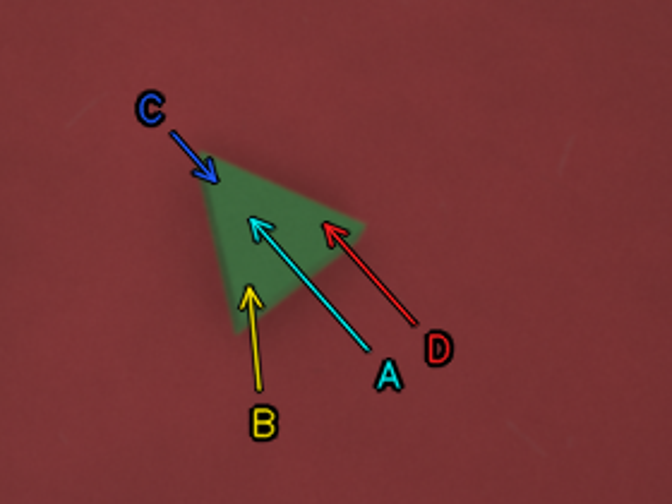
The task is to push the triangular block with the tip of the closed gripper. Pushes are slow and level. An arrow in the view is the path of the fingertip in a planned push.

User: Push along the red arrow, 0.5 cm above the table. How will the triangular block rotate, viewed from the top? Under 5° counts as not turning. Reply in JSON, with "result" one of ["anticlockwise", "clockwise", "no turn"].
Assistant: {"result": "anticlockwise"}
